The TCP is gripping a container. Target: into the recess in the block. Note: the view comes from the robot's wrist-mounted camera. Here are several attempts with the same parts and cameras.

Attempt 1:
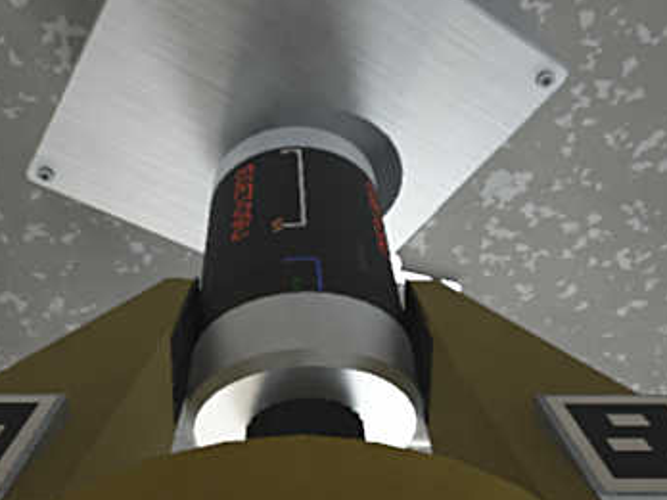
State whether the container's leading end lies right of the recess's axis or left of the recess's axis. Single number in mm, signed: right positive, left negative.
-7

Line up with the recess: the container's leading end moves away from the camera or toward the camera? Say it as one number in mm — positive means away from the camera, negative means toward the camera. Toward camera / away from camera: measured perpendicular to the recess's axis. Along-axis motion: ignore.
2

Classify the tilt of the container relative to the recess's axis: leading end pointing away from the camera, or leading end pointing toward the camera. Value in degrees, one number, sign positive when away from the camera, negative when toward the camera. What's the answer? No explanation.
-1

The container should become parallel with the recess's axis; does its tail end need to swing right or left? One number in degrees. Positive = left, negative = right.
2

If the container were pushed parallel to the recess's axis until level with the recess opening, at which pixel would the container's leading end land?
[294, 176]

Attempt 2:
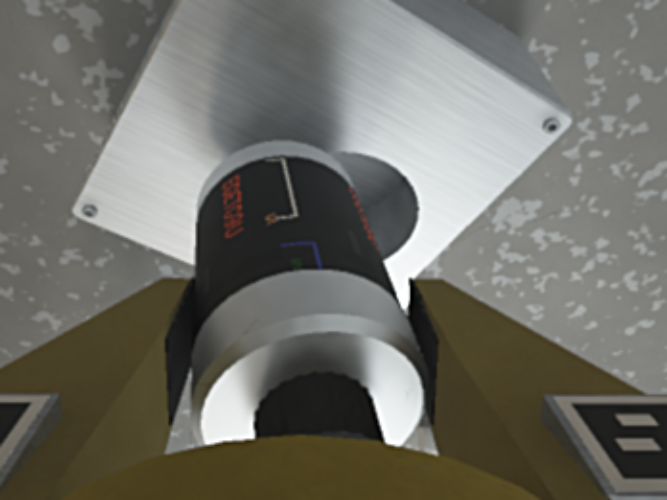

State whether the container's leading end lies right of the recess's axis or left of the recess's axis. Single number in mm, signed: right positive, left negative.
-18

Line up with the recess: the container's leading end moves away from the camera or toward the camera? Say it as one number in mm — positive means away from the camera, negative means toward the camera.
13

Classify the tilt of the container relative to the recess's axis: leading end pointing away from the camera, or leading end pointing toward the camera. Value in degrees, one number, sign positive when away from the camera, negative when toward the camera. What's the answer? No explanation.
7

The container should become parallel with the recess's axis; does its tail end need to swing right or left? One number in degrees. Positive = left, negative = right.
8

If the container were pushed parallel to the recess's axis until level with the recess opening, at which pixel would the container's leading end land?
[277, 183]

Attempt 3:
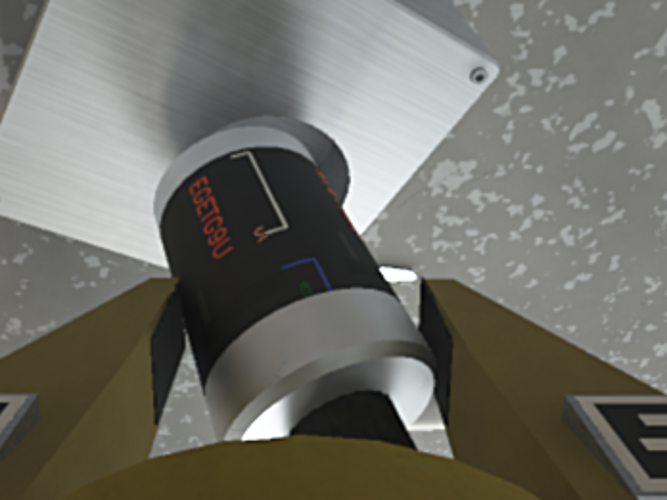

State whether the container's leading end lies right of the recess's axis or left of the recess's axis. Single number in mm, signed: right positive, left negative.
-9

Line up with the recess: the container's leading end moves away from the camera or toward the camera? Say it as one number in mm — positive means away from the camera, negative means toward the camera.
7

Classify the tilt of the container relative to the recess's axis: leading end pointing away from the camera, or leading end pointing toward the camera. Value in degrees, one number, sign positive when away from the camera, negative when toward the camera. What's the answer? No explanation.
-3

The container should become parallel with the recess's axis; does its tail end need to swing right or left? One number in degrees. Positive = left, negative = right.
15

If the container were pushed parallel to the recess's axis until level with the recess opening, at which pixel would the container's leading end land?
[234, 170]

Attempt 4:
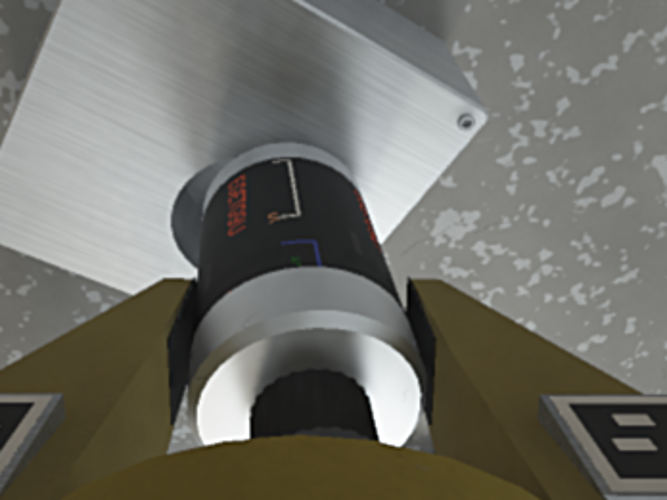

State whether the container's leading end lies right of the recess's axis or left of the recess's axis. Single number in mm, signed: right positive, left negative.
8

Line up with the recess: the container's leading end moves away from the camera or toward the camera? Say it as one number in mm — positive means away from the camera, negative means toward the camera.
8

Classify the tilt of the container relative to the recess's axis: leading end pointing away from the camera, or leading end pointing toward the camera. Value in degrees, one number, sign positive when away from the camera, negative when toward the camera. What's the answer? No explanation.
5

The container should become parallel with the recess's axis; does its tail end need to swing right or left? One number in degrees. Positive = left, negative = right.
3

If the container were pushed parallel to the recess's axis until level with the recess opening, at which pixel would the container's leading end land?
[283, 205]

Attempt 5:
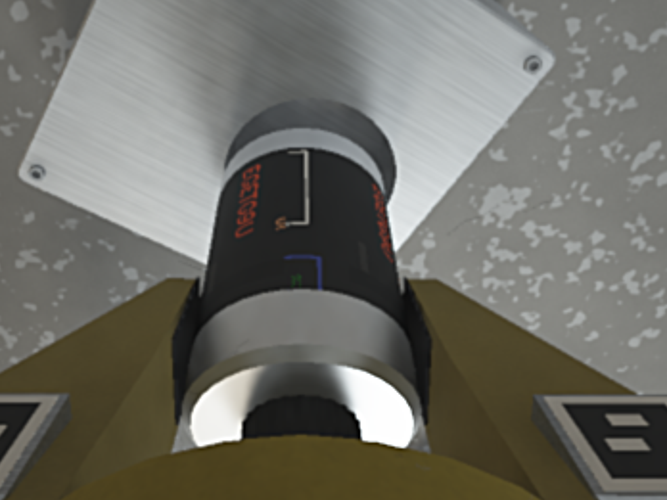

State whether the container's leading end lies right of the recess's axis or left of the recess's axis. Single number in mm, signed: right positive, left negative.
-2

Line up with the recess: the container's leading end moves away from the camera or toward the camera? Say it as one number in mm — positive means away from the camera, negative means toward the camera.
-1

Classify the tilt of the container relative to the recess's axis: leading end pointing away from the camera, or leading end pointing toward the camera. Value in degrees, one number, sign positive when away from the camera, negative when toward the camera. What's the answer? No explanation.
-7

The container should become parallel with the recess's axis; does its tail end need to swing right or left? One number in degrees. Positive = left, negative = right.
-1

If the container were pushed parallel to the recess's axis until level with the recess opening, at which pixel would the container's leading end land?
[301, 182]

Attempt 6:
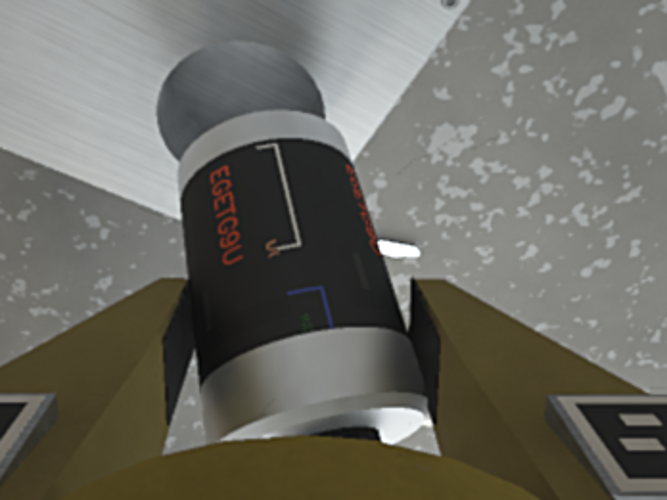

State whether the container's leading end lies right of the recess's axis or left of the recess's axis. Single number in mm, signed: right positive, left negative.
7

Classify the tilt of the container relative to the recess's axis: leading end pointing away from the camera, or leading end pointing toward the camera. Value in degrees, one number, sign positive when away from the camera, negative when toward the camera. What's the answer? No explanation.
-18

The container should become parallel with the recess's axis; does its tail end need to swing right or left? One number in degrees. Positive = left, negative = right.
13

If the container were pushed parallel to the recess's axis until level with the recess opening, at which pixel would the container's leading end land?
[265, 122]
